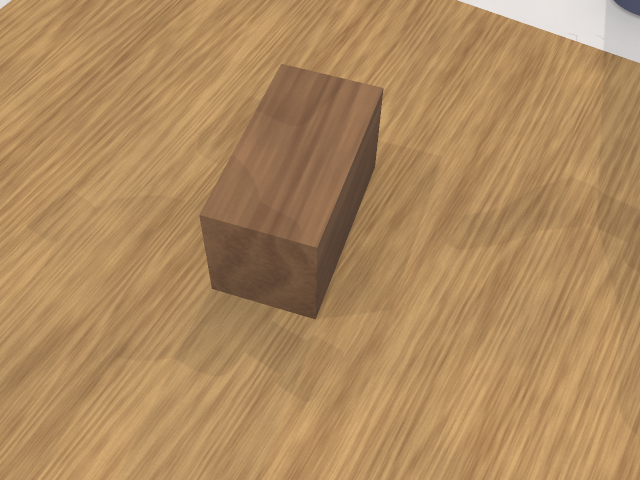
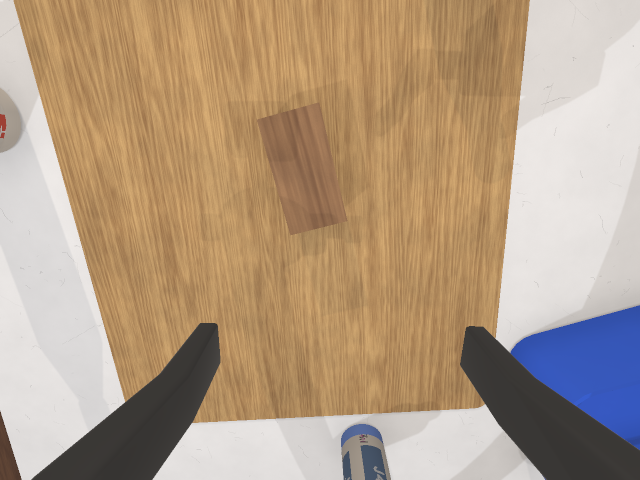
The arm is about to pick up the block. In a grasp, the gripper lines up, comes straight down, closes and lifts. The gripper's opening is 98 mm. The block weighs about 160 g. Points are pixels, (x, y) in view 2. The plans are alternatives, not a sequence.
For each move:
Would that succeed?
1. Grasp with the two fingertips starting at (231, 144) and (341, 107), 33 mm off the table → Yes.
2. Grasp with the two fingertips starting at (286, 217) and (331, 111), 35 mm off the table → No.
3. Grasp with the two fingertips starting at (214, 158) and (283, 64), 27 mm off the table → No.
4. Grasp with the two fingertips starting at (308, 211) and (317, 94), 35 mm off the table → No.
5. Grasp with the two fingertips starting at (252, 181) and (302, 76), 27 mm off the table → No.
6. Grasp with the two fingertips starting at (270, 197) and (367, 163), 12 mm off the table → Yes.
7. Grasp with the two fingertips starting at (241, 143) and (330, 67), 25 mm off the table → No.
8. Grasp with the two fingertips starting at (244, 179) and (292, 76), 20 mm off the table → No.
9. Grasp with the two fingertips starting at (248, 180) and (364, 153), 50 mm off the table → Yes.
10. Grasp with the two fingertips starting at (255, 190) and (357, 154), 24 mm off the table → Yes.
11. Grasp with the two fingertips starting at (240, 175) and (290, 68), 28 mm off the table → No.
